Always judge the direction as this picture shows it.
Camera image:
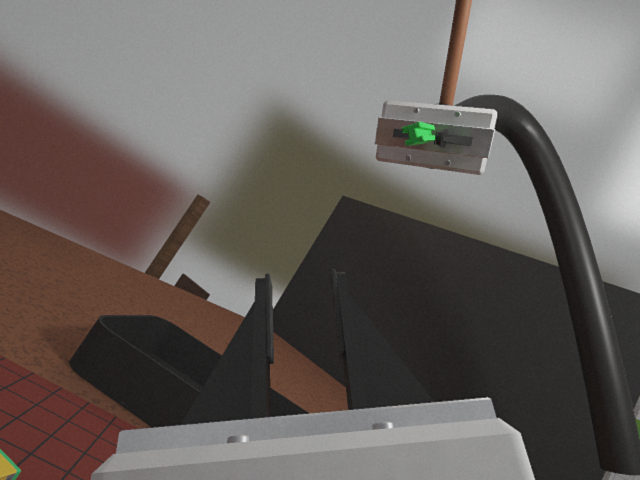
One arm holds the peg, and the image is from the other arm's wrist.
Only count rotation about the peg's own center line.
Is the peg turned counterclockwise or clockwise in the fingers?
Counterclockwise
